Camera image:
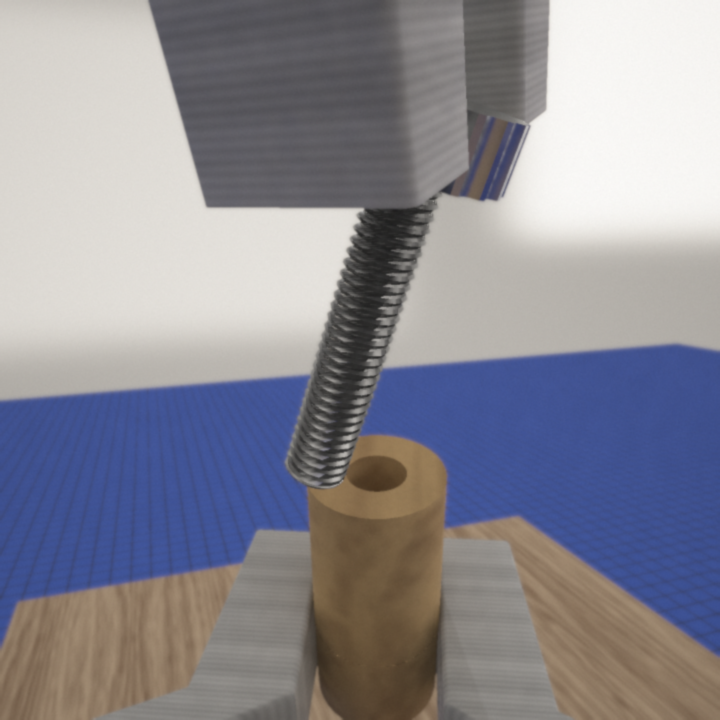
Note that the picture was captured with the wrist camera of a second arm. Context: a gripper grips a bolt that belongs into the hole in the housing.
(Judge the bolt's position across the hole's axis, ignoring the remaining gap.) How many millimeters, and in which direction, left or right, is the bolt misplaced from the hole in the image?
6 mm, left

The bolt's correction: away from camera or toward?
Away from the camera.

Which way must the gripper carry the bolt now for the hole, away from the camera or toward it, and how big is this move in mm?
Away from the camera, 8 mm.

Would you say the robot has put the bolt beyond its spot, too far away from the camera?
No

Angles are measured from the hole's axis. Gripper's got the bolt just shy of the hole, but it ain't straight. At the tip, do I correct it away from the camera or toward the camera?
Toward

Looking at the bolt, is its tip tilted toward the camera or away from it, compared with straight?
away

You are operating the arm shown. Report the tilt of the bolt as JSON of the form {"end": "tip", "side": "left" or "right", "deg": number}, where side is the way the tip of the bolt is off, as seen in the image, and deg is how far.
{"end": "tip", "side": "left", "deg": 17}

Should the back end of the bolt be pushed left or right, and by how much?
Left, 17°

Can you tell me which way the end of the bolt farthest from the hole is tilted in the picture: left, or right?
Right
